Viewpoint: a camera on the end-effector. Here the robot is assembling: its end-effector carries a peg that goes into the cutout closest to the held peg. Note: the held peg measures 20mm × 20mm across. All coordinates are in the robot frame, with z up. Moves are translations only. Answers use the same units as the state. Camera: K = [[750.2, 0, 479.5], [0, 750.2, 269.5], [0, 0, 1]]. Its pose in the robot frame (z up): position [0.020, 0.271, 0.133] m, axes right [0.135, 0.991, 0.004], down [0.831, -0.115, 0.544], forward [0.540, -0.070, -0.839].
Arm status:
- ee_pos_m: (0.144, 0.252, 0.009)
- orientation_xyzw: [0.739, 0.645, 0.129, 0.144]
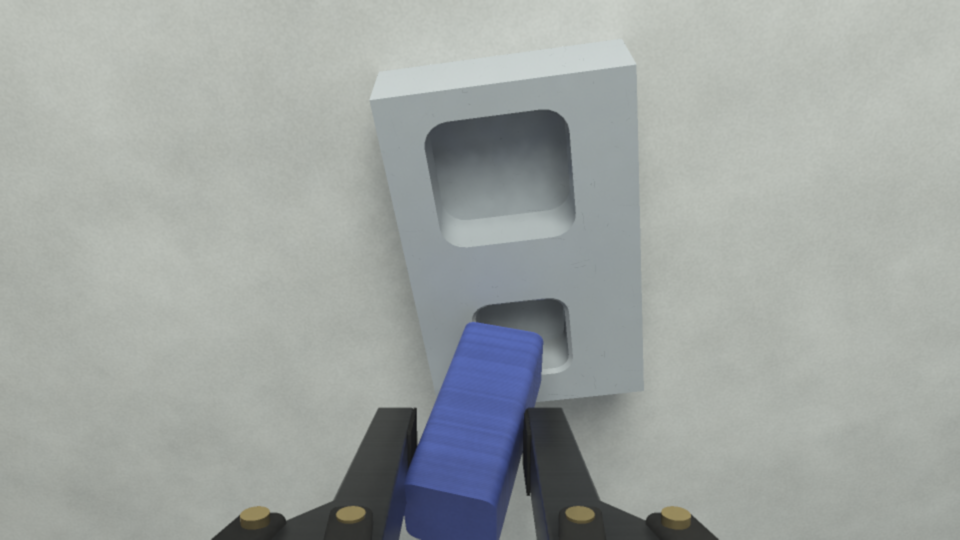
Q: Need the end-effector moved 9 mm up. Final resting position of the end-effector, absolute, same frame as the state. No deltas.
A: (0.144, 0.252, 0.018)
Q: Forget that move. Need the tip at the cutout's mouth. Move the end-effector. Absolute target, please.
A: (0.144, 0.257, 0.004)
